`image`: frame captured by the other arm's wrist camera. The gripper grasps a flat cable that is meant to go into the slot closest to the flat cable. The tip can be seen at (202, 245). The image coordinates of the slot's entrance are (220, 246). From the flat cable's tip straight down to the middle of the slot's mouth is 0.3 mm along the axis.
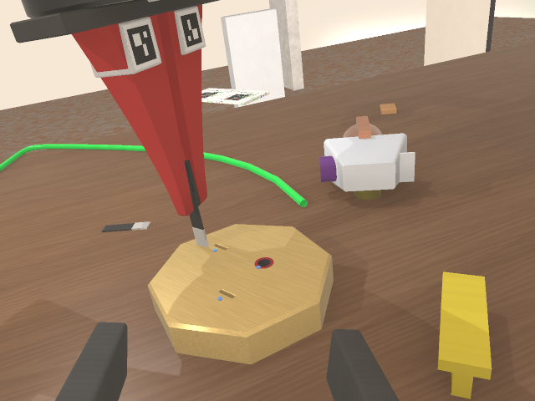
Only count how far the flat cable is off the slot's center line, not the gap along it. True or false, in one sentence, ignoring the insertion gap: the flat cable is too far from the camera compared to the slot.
True, it is too far from the camera.
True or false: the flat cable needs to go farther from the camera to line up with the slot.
False
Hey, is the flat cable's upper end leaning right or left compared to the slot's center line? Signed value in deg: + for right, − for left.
-2
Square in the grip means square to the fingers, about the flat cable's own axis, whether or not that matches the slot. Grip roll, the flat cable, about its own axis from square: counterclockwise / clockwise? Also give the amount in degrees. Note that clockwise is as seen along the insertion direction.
Unclear from this view: somewhere between 24° clockwise and 6° counterclockwise. I'd look again from closer, or from another side.
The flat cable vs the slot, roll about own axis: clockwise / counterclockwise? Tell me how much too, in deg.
Unclear from this view: probably between 18° clockwise and 11° counterclockwise. I'd look again from closer, or from another side.
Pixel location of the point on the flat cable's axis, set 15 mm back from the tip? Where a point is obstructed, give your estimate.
(195, 219)
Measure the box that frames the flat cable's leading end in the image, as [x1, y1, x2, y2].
[196, 243, 208, 247]
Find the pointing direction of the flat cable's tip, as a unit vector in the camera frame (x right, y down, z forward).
[0.17, 0.88, 0.44]
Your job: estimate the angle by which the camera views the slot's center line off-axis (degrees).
58°
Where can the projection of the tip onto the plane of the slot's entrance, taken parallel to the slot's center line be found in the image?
(202, 245)
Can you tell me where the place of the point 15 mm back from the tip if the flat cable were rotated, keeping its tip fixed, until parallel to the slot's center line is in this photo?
(197, 219)
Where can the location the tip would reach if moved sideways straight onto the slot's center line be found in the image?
(220, 246)
